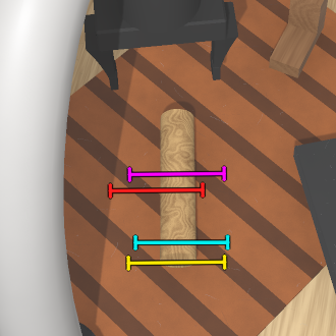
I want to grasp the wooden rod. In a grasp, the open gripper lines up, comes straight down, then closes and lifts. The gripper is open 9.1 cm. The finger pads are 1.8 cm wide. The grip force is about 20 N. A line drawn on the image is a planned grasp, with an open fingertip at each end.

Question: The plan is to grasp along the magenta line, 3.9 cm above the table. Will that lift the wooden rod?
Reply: No.
